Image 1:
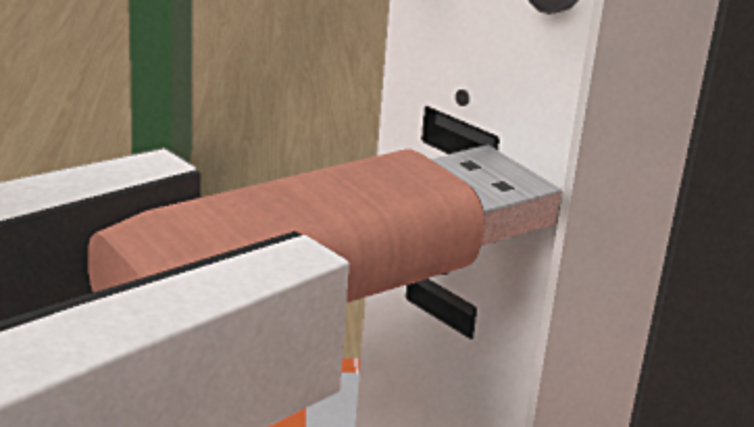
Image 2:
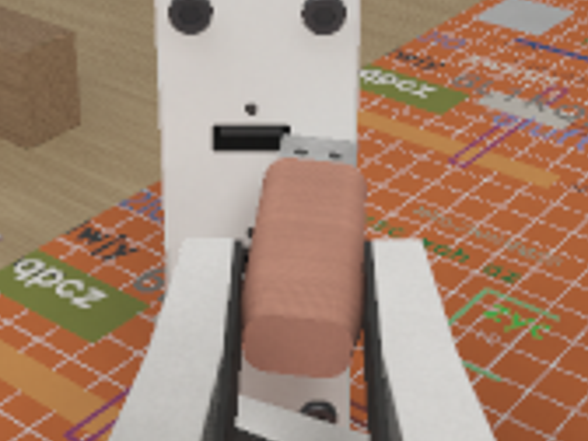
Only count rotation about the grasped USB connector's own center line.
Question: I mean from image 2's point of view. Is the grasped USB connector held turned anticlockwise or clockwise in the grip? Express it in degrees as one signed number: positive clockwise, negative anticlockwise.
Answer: 5
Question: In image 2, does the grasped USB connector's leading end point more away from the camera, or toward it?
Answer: away
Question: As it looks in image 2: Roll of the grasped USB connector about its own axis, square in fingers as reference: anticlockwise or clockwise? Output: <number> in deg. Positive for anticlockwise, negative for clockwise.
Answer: -5
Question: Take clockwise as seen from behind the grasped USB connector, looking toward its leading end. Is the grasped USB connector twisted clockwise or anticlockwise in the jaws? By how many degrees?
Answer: clockwise, 5 degrees
